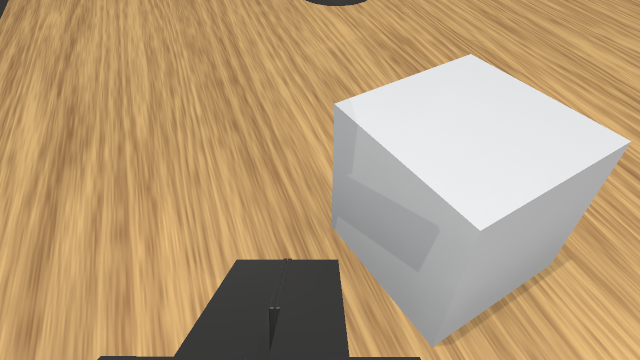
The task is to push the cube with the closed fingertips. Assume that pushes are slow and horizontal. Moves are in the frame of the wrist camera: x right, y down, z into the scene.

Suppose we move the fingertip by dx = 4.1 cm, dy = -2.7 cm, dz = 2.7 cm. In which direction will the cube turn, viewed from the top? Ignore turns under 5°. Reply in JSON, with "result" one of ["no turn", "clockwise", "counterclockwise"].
{"result": "clockwise"}

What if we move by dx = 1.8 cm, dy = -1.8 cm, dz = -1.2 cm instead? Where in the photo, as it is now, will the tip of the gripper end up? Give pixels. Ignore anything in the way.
(353, 242)
